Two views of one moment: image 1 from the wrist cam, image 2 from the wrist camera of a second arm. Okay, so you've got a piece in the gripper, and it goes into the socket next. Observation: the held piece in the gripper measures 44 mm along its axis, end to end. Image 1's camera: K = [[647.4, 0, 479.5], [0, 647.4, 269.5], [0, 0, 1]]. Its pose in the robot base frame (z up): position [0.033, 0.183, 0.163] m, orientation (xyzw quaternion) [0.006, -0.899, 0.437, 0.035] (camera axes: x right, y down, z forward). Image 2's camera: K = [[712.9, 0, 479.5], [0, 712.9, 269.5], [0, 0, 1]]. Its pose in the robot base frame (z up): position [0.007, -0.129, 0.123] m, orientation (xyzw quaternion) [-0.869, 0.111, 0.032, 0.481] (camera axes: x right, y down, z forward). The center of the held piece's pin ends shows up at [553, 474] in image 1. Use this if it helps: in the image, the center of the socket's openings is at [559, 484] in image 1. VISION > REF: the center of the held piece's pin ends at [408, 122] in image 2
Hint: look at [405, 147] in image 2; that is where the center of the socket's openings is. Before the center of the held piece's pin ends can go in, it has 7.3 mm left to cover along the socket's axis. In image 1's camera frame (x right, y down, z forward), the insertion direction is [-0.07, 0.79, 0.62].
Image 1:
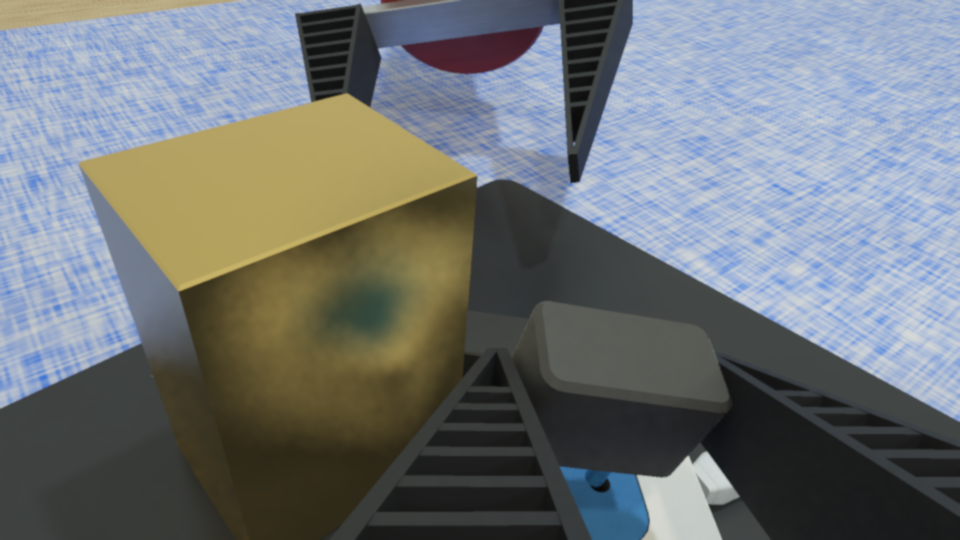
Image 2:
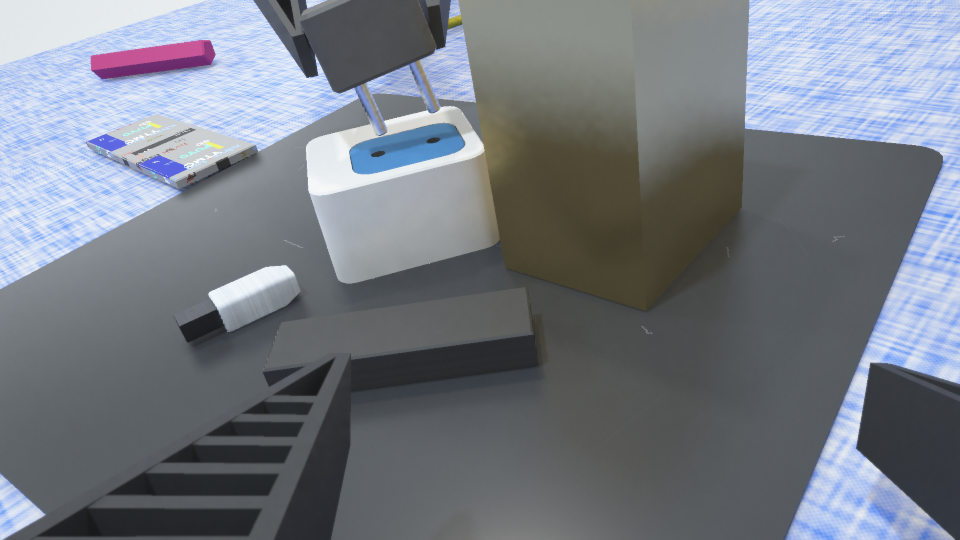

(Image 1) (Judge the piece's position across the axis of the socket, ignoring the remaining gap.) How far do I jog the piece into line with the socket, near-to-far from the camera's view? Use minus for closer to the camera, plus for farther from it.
+3.1 mm
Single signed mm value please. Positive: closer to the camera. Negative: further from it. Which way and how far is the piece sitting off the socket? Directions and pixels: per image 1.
3.1
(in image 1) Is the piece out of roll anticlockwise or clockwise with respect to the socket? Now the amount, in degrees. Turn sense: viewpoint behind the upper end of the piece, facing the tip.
clockwise, 2 degrees
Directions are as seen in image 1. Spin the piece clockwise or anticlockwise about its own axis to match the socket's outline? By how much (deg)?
anticlockwise, 2 degrees
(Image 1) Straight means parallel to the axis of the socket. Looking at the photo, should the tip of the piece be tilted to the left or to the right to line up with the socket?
To the right.
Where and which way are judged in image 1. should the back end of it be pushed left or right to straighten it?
left
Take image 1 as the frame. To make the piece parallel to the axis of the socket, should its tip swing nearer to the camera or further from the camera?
nearer
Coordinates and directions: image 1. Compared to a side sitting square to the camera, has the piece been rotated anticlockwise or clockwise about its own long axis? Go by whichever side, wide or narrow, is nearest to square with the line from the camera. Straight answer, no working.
anticlockwise
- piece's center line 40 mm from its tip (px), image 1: [625, 363]
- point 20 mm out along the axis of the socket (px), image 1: [573, 429]
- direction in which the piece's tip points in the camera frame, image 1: [-0.25, 0.71, 0.66]
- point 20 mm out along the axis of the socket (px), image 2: [392, 89]
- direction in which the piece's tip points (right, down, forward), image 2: [0.35, 0.82, 0.46]
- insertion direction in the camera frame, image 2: [0.16, 0.83, 0.54]
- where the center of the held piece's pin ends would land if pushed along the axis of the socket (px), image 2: [413, 142]
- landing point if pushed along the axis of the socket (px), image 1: [548, 493]
